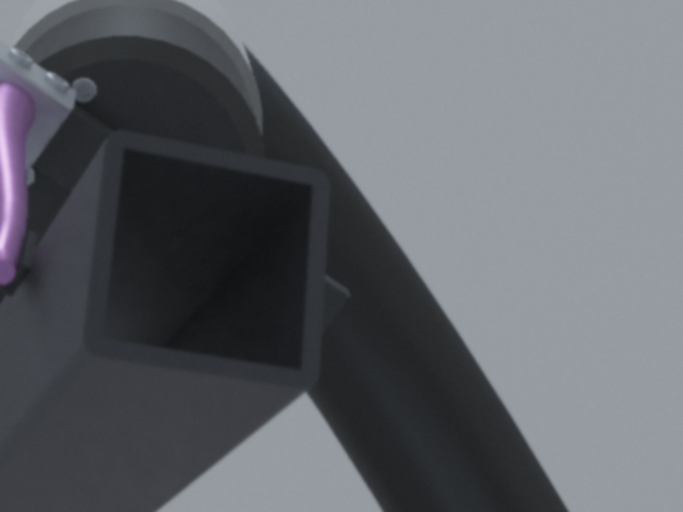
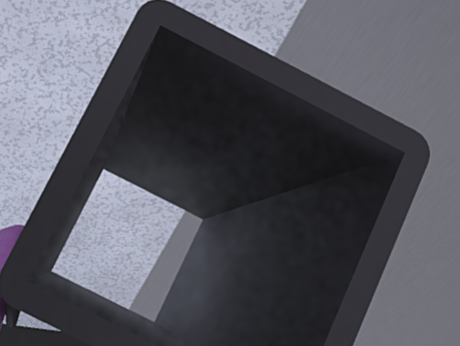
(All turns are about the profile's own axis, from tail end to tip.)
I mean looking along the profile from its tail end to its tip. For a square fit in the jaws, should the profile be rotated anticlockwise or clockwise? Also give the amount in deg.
22 deg anticlockwise
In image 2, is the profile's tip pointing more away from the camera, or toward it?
away
